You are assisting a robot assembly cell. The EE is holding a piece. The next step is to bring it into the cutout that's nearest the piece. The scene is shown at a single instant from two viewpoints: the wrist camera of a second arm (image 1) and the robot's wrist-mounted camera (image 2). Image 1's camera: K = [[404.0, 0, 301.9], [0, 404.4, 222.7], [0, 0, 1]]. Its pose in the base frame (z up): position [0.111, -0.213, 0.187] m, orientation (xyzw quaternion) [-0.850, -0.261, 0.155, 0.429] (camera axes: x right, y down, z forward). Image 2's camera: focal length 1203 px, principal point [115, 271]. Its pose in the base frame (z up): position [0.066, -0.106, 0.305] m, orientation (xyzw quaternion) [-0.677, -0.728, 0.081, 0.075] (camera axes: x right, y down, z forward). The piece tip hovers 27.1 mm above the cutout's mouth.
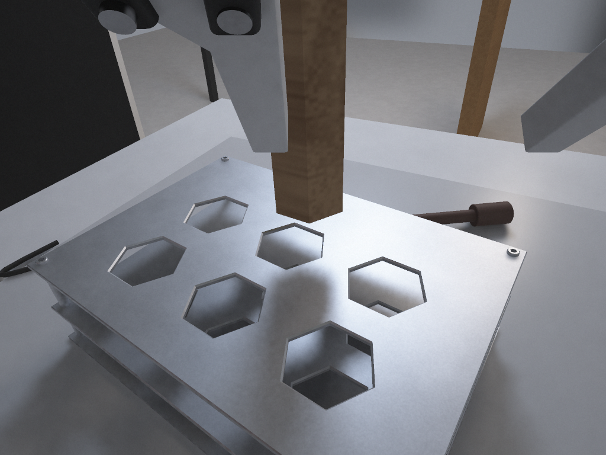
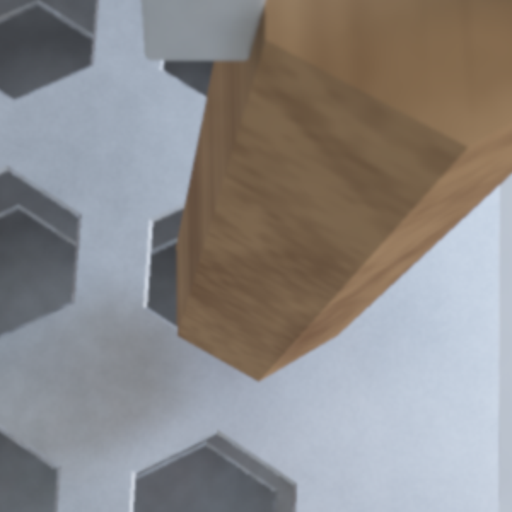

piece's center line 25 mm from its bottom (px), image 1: [307, 153]
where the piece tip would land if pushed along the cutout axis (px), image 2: [241, 317]
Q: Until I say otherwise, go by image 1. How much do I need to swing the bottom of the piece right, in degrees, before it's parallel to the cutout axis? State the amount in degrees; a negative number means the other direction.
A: 0
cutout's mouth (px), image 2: [225, 268]
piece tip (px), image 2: [256, 290]
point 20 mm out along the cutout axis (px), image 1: [288, 212]
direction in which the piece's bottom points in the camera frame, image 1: [0.04, 0.81, 0.58]
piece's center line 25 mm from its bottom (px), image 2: [273, 260]
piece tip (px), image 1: [309, 202]
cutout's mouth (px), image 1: [290, 244]
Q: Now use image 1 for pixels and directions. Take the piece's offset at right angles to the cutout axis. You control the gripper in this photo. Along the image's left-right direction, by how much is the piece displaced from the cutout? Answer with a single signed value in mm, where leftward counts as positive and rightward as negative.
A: -10.4 mm
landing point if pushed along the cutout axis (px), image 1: [311, 247]
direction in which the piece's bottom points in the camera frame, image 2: [0.00, 0.22, 0.98]
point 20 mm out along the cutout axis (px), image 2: [235, 245]
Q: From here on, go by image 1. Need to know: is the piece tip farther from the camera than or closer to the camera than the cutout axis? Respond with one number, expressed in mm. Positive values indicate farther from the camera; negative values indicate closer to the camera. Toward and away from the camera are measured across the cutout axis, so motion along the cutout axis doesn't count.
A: -3.1
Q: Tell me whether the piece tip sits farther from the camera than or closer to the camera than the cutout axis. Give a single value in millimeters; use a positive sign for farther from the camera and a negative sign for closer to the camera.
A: -3.1
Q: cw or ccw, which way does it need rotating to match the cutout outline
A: cw
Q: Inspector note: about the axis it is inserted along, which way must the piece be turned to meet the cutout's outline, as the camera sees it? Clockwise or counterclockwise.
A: clockwise
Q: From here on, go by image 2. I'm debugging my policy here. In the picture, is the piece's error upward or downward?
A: Downward
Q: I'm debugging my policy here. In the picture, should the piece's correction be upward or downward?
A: Upward
